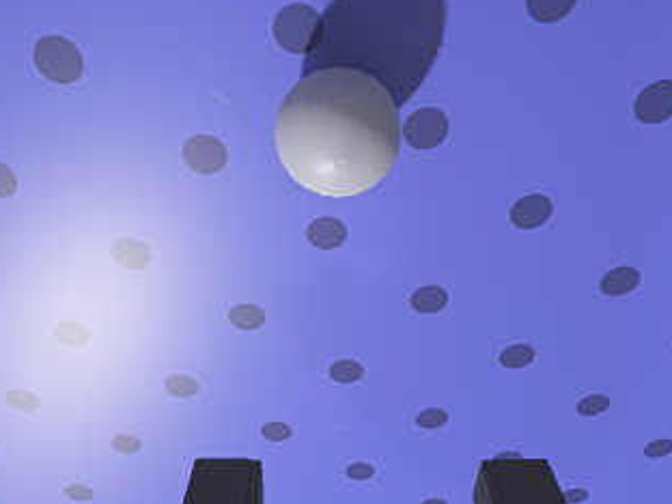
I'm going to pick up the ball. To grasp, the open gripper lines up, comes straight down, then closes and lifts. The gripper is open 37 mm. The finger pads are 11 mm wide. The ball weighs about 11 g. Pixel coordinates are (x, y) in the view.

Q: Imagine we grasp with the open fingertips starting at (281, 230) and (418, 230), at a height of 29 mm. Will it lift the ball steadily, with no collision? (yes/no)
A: no
